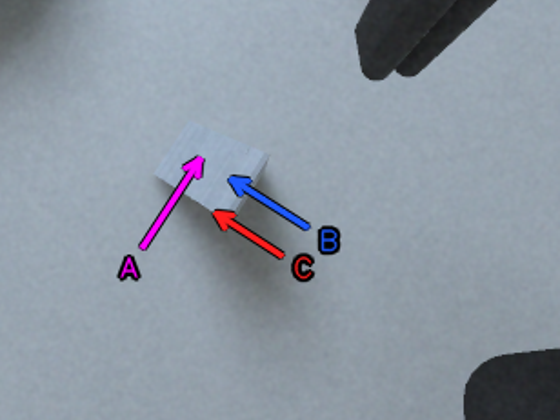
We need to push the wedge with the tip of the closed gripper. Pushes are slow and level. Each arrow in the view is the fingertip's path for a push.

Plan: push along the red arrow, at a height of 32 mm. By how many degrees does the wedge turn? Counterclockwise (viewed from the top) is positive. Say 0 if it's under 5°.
-37
